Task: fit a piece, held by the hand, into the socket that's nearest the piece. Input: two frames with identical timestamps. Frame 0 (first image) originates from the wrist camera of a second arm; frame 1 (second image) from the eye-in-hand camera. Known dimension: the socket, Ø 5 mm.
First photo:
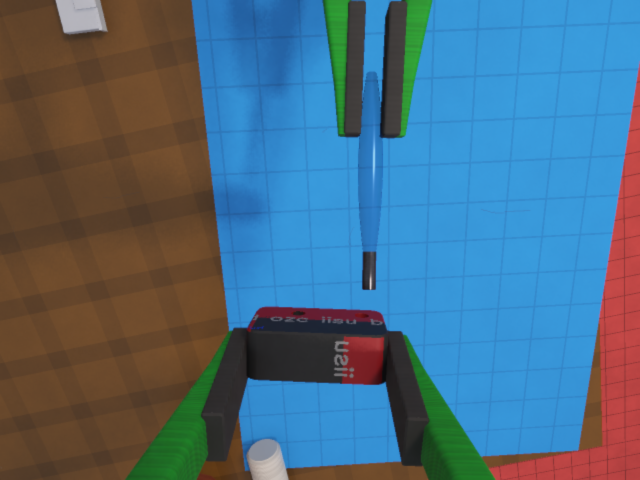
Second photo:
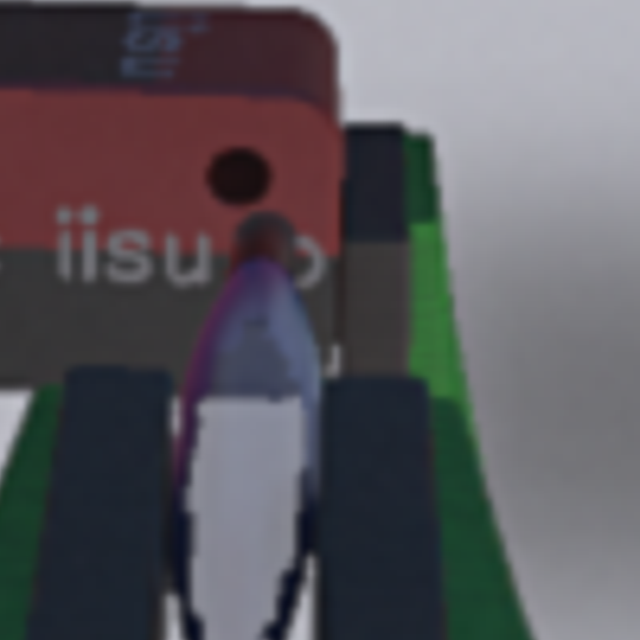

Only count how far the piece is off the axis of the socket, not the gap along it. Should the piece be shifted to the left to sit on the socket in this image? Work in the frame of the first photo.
Yes
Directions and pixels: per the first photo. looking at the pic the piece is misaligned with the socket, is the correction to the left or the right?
to the left
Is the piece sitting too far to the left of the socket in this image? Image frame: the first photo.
No
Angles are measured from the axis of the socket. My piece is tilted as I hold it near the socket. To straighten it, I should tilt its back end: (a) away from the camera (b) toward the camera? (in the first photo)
b
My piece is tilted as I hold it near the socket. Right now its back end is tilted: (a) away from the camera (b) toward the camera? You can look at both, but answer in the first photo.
a
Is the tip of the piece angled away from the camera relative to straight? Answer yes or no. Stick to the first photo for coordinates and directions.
no
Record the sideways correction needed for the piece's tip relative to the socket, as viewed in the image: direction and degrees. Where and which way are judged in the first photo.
Left, 2°
